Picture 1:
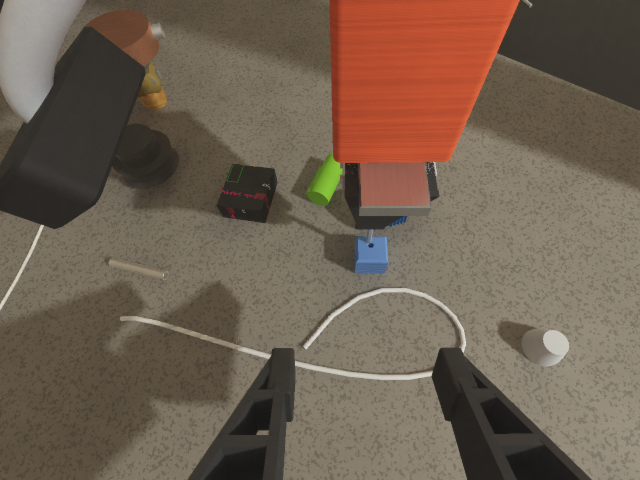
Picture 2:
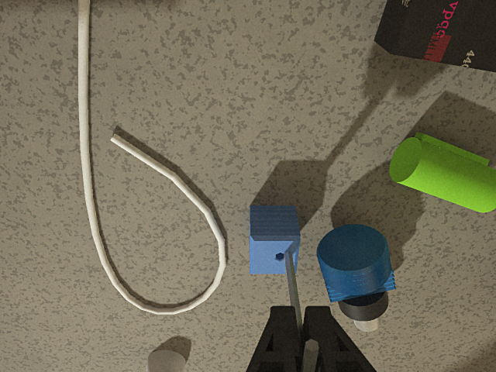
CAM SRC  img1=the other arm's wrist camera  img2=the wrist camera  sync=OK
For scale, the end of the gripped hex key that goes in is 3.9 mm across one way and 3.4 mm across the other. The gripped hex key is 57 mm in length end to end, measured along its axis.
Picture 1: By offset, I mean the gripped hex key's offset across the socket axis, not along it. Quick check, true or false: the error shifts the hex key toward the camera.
False
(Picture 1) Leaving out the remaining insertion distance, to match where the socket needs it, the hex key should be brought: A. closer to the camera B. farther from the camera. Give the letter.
A
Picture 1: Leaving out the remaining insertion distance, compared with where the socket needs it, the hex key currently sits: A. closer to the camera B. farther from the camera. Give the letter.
B
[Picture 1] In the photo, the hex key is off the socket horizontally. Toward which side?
The left side
